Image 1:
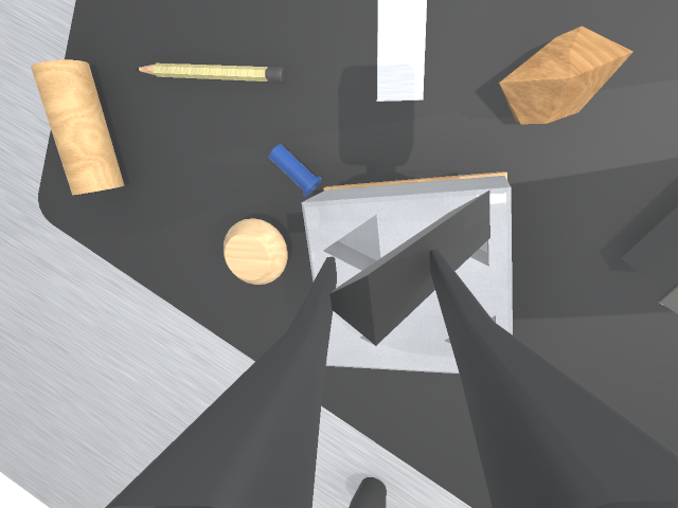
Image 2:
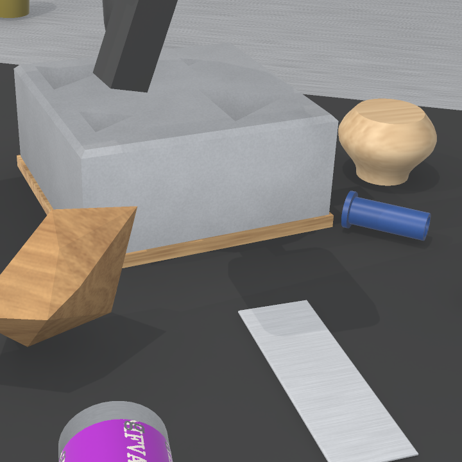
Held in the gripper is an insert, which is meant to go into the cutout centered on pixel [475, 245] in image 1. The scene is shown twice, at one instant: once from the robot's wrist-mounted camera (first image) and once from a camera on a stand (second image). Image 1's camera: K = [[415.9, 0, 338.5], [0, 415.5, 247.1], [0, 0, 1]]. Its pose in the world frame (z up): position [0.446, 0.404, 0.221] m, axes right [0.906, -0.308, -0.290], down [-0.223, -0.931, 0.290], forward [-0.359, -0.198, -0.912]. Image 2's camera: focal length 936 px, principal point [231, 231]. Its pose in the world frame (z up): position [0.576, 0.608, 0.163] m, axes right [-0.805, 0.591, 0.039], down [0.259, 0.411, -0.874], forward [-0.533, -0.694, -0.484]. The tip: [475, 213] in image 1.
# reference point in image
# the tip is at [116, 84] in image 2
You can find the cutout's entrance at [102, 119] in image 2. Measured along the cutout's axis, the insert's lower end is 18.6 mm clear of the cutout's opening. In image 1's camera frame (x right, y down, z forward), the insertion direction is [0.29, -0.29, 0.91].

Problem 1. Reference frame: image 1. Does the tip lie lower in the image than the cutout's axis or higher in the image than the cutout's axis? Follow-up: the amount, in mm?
Higher, 17.9 mm
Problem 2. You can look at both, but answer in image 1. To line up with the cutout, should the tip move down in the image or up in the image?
Down
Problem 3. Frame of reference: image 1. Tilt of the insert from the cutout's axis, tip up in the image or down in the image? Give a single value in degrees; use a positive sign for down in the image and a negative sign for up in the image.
-6
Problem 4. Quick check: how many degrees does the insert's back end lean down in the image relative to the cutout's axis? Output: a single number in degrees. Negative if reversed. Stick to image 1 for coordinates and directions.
6
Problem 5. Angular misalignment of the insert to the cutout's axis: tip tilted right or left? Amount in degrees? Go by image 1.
Right, 20 degrees
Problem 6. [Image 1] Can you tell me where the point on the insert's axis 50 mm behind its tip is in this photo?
[412, 262]
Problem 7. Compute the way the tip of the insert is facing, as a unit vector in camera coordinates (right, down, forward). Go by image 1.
[0.60, -0.34, 0.72]
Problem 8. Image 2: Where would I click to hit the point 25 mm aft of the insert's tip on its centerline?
[142, 5]
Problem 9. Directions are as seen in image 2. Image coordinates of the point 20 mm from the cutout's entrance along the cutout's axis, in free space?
[101, 61]
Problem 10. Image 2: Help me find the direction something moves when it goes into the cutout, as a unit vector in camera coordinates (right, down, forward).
[-0.04, 0.87, 0.48]
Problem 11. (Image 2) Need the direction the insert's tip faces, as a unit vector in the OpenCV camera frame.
[-0.33, 0.90, 0.27]
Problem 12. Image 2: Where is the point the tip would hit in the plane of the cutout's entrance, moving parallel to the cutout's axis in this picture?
[118, 140]
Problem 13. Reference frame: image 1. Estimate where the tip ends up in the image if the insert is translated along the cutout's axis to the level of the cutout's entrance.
[475, 203]
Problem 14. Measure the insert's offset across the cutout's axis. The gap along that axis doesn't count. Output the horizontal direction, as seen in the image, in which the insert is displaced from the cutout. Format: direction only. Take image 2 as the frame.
right
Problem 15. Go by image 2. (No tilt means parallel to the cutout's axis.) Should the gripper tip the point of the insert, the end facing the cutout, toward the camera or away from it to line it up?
Away from it
